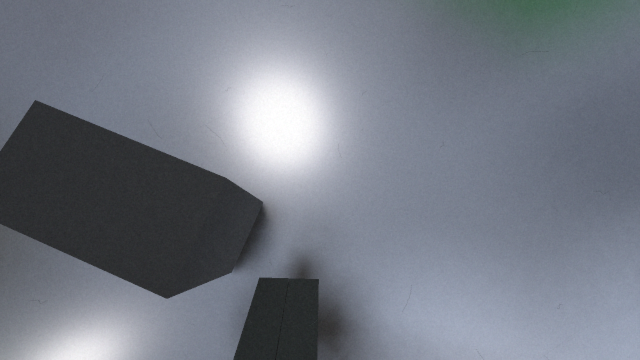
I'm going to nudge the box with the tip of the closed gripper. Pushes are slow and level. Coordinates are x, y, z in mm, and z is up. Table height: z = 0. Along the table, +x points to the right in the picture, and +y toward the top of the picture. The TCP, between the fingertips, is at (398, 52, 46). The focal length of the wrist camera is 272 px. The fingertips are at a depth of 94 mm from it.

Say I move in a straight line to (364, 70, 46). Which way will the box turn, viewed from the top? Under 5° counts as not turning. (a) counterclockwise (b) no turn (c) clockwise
b
